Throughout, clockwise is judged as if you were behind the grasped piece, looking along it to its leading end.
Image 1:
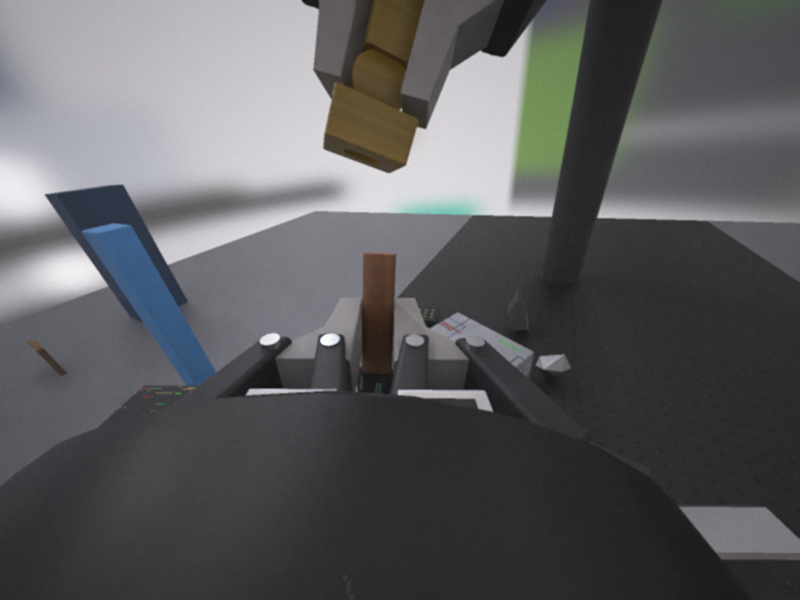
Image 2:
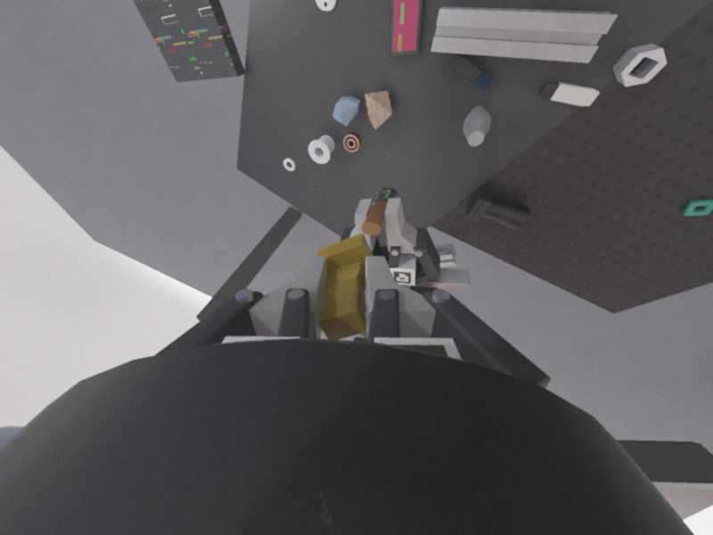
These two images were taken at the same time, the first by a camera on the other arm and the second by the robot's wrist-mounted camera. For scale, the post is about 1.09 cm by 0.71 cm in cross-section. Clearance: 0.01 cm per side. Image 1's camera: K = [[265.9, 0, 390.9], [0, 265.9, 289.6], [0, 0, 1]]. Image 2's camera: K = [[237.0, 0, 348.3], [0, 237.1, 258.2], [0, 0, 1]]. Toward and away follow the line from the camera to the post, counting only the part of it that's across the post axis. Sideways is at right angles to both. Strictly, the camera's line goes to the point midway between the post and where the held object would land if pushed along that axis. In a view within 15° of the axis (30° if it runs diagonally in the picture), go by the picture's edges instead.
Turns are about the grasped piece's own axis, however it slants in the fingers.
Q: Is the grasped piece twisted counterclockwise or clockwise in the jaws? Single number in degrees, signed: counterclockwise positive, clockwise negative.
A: 21.3
